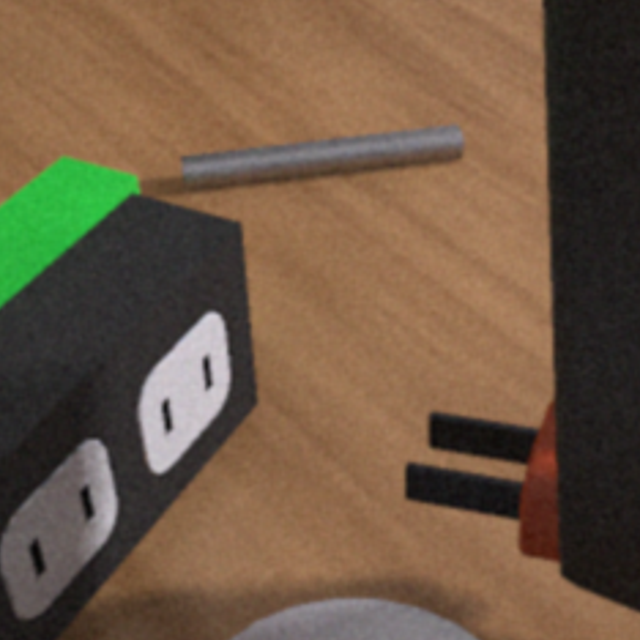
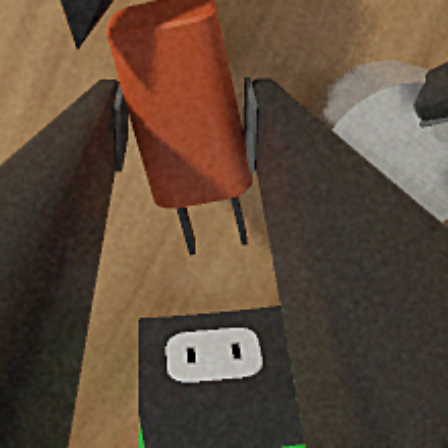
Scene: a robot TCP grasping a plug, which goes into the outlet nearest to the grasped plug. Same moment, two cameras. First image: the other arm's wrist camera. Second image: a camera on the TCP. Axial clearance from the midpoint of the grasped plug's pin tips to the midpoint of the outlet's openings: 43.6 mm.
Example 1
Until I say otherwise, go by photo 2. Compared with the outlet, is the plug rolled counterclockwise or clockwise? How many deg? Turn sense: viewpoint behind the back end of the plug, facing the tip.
3° clockwise
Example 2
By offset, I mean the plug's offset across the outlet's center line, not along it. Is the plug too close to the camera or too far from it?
Too close
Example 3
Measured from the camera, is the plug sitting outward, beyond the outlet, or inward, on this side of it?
Inward
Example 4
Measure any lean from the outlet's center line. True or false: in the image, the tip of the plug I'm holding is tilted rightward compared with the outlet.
True
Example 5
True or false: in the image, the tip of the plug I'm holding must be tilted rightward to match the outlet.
False
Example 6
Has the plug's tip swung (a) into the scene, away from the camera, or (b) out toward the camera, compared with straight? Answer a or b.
a
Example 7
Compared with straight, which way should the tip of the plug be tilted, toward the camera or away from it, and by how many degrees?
Toward the camera, 3°
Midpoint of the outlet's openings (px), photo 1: [187, 394]
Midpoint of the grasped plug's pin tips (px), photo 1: [417, 454]
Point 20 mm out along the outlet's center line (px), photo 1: [291, 429]
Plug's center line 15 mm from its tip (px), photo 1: [514, 471]
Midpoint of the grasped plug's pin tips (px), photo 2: [218, 243]
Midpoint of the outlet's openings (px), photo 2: [213, 353]
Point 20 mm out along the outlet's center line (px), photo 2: [210, 301]
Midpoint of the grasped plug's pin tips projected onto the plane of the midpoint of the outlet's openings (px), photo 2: [224, 366]
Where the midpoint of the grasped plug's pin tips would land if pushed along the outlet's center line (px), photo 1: [175, 374]
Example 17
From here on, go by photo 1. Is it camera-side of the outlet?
Yes.
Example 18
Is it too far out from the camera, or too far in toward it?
Too far in toward the camera, 6.1 mm.
